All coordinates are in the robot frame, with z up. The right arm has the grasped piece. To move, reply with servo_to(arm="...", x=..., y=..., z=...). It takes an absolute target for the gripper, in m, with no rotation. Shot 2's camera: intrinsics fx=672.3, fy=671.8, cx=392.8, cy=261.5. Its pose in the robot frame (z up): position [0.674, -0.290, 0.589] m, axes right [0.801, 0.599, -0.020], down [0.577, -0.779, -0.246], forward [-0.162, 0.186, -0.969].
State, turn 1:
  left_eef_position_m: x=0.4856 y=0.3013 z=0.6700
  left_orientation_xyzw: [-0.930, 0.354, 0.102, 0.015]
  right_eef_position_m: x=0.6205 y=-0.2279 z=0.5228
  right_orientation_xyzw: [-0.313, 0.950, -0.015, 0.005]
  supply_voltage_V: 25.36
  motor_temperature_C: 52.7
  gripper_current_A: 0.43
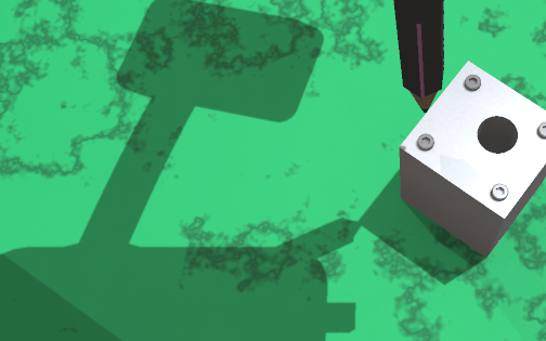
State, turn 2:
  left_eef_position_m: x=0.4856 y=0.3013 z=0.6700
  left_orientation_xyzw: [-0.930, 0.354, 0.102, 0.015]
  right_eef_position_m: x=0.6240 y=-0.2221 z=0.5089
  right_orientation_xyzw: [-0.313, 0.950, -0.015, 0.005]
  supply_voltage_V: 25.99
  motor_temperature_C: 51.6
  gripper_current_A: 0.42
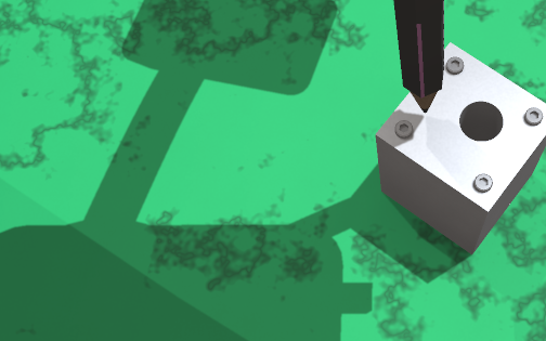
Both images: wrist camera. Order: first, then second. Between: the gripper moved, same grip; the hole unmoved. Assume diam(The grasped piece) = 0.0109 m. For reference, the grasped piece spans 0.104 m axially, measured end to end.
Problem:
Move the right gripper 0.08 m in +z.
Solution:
servo_to(arm="right", x=0.6240, y=-0.2221, z=0.5889)

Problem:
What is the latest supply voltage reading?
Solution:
25.99 V
